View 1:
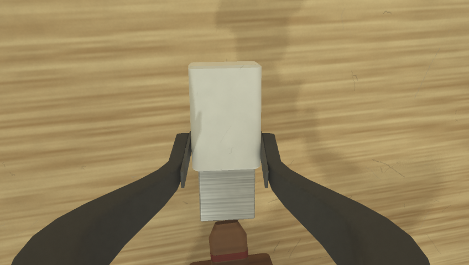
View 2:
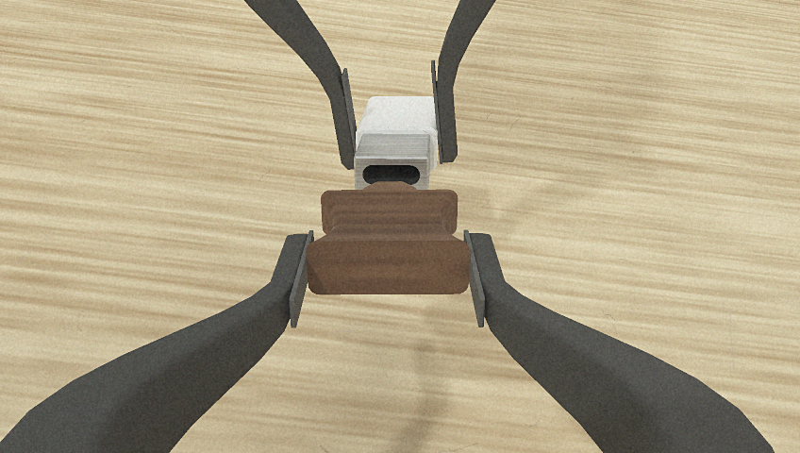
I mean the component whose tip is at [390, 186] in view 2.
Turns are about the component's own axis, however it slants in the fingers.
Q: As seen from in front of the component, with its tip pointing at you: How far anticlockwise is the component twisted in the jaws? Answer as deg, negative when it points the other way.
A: 0
